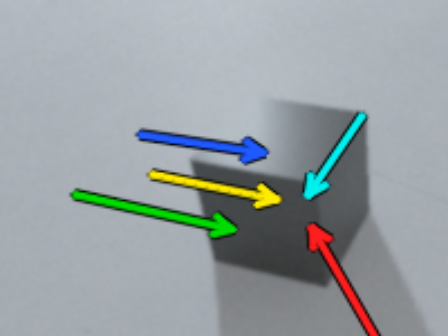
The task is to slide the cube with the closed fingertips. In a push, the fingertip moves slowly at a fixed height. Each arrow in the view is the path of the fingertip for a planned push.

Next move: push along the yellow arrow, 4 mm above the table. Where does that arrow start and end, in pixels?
From [152, 174] to [276, 199]

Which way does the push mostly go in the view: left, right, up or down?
right

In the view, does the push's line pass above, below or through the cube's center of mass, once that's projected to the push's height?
Above it

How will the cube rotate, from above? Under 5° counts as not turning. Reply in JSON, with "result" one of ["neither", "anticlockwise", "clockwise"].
{"result": "clockwise"}
